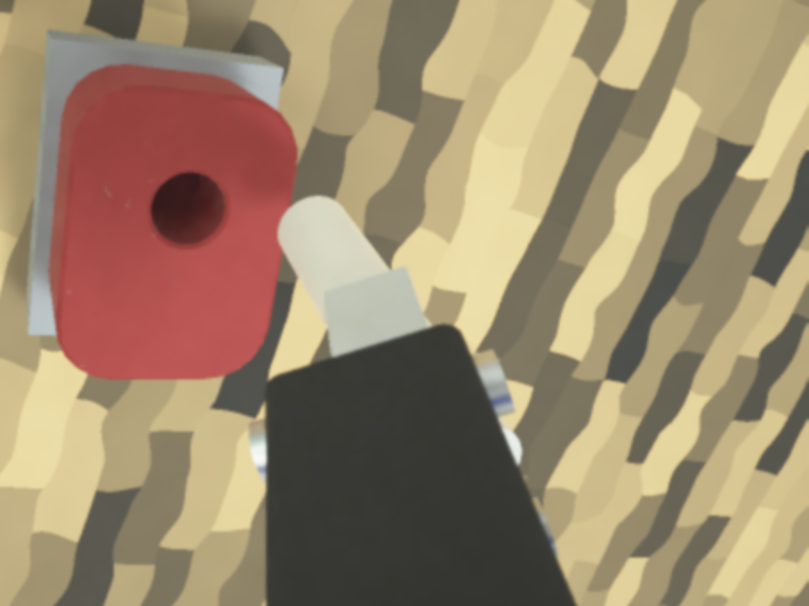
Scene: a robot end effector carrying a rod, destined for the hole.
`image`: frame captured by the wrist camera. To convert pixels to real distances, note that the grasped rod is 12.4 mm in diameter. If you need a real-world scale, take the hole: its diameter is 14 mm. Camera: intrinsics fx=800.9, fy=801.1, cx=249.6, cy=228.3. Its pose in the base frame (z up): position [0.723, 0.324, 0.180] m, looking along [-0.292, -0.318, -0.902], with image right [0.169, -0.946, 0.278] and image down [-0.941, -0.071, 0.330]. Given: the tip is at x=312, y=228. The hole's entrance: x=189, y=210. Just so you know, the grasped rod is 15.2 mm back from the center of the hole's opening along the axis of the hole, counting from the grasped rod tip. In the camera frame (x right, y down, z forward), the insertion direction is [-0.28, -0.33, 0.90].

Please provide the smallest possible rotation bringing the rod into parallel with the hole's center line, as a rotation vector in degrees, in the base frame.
[0, 9, 0]

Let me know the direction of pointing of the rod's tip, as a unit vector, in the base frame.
[0.15, -0.01, -0.99]

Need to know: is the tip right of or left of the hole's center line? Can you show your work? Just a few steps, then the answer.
Tip at x=312, y=228, hole at x=189, y=210
Gap along the axis ≈ 15.2 mm
Pushed straight in, it lands at x=284, y=202
Its miss has a component of 95.7 px right
Scale that way ≈ 5.22 px/mm
Offset = 95.7 / 5.22 = 18.3 mm
=> right

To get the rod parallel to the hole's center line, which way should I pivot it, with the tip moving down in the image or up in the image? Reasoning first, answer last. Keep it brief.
Tip at x=312, y=228
10 mm back along its center line: x=331, y=258
If it were straight, that would be at x=334, y=249
The difference has a component of 8.6 px down in the image
At about 5.79 px/mm, that's 8.6 / 5.79 = 1.5 mm
Its back end leans asin(1.5 / 10) = 9° that way, so its tip points up in the image
=> down

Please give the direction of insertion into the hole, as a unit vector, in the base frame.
[0.00, 0.00, -1.00]

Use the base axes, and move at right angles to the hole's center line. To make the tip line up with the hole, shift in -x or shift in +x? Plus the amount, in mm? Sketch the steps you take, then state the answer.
Move right ≈ -18.3 mm, along [0.18, -0.98, 0.00]
Move down in the image ≈ -0.2 mm, along [-0.98, -0.18, 0.00]
x: -18.3 × 0.18 + -0.2 × -0.98 = -3.1 mm
=> -x, 3.1 mm

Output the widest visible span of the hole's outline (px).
76 px

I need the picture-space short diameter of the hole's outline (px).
70 px

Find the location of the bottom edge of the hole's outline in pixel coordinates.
x=190, y=245

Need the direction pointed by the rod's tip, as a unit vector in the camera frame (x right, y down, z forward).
[-0.24, -0.47, 0.85]

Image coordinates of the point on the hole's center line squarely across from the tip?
x=208, y=238
